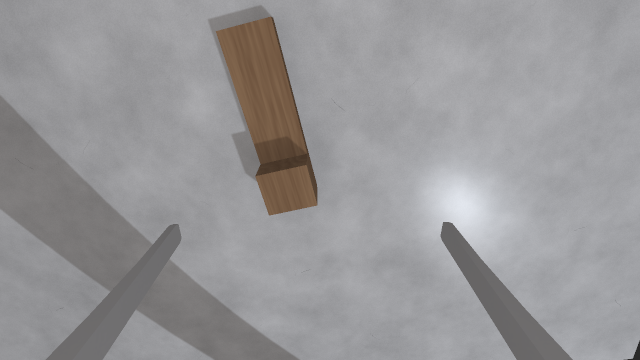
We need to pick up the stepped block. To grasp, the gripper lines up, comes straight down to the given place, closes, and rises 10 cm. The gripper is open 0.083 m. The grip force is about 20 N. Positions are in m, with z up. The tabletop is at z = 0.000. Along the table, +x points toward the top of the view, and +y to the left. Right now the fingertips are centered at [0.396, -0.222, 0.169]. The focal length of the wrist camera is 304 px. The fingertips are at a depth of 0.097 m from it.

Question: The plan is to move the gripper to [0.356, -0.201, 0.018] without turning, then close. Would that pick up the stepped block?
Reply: Yes.

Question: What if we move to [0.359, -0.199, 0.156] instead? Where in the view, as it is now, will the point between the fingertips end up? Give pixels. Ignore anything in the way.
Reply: [257, 289]

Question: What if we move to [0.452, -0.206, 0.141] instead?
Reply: [260, 36]
